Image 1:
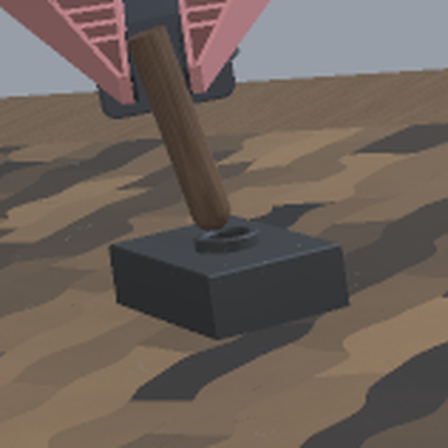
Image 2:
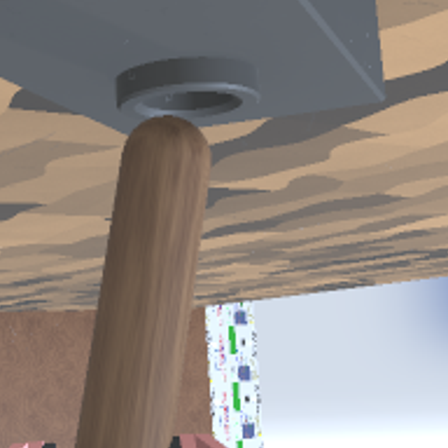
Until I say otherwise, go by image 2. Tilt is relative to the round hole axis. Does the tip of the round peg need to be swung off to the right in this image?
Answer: No.
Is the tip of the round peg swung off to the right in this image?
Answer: Yes.
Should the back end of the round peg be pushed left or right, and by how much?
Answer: Right, 12°
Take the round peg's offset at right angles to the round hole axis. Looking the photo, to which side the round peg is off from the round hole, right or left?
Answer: Left
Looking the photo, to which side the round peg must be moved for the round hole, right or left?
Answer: Right
